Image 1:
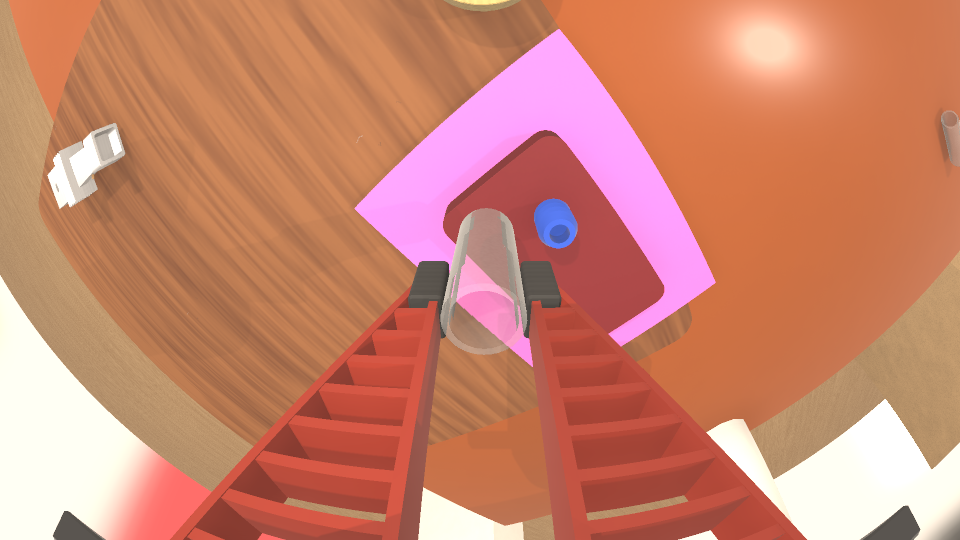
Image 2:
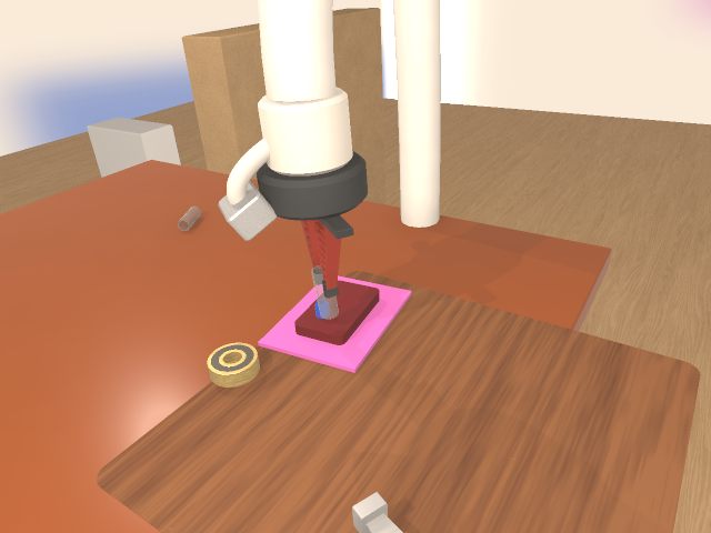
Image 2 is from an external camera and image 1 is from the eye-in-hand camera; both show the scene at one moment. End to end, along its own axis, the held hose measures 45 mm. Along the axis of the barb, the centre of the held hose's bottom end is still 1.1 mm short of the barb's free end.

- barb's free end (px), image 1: [559, 234]
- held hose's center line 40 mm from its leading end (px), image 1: [484, 306]
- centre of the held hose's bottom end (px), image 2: [329, 313]

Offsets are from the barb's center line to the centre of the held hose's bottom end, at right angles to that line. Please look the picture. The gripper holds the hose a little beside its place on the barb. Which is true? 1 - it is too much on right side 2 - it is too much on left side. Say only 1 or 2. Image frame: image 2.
1

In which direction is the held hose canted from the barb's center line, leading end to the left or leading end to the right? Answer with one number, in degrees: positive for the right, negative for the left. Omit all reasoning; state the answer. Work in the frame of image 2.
4.8

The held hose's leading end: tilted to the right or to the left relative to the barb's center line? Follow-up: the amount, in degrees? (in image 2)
right, 4.8°
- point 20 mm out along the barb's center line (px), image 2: [319, 283]
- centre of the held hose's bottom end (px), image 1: [486, 234]
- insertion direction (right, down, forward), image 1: [-0.02, -0.51, 0.86]
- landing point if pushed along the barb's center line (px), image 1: [486, 232]

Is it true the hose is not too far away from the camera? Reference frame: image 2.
Yes
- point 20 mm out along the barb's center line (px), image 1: [573, 268]
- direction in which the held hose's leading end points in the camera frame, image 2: [0.13, 0.84, 0.53]
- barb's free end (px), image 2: [321, 302]
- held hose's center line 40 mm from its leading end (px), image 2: [321, 275]

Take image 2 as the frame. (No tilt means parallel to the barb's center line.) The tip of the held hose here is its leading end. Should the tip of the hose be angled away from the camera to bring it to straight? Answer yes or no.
no

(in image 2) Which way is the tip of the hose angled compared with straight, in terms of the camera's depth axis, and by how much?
Away from the camera, 2.4°
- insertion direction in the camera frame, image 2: [0.05, 0.87, 0.49]
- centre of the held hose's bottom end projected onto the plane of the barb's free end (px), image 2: [329, 314]

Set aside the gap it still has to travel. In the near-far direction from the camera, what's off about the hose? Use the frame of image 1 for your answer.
It's too near the camera.
